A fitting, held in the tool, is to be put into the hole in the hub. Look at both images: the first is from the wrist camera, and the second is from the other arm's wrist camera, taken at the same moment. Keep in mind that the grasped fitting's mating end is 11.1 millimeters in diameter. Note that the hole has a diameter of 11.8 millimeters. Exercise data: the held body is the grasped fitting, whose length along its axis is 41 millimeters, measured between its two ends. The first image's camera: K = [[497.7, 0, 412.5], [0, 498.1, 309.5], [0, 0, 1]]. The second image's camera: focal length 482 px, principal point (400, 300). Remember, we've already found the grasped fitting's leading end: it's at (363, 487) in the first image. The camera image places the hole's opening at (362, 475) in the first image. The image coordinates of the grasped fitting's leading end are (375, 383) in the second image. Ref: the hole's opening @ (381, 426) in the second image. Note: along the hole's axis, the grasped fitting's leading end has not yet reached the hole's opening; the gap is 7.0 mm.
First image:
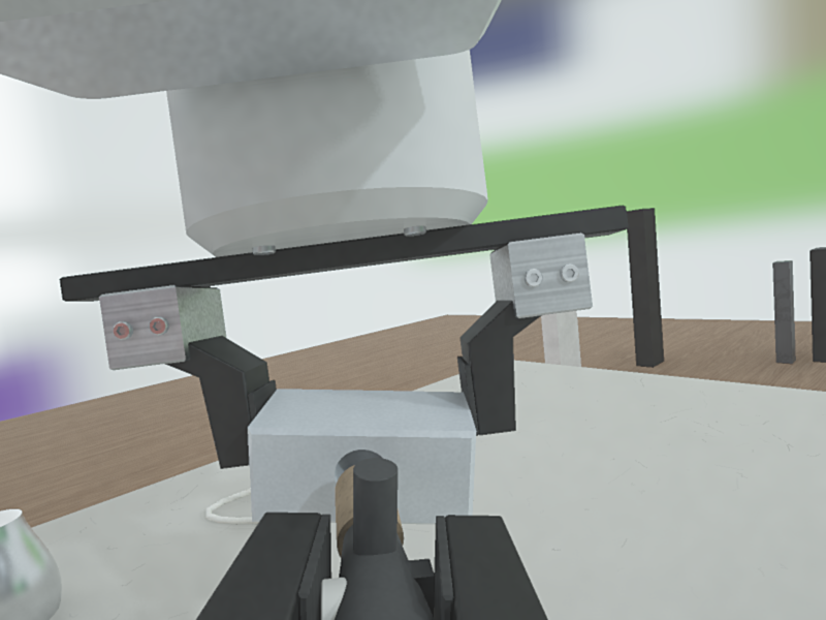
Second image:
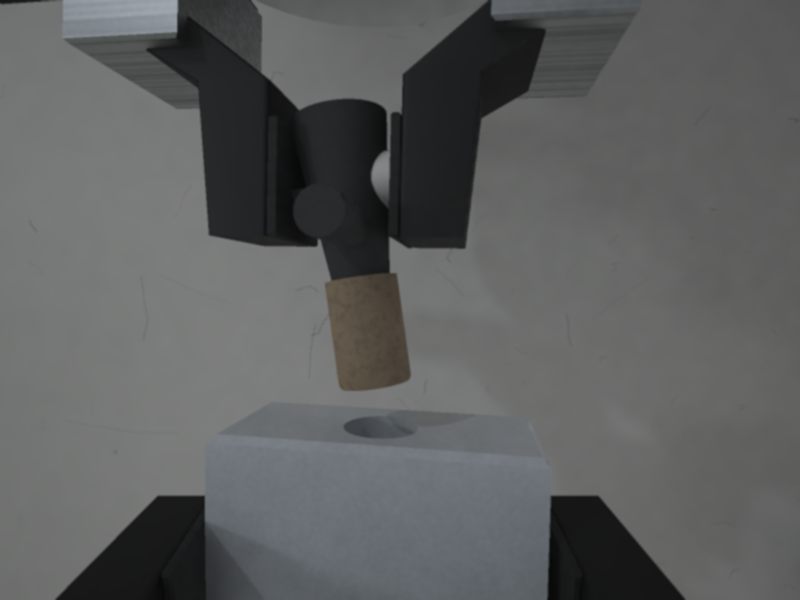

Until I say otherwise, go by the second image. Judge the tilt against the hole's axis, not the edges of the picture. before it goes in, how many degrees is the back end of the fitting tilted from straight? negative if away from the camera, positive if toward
-3°
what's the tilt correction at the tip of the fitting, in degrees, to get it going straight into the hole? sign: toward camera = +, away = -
-3°
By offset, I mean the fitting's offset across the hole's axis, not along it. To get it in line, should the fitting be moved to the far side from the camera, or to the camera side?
To the far side from the camera, 1.2 mm.
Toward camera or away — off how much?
1.2 mm toward the camera.
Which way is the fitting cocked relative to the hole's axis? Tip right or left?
right
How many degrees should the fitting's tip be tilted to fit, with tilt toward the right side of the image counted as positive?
-9°
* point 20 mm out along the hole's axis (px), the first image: (351, 536)
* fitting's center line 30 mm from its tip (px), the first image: (379, 607)
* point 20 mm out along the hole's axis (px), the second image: (384, 297)
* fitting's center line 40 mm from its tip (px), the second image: (339, 123)
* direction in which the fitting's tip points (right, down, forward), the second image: [0.14, 0.99, -0.01]
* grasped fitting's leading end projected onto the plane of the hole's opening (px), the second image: (374, 428)
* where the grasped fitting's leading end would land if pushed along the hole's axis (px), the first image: (366, 469)
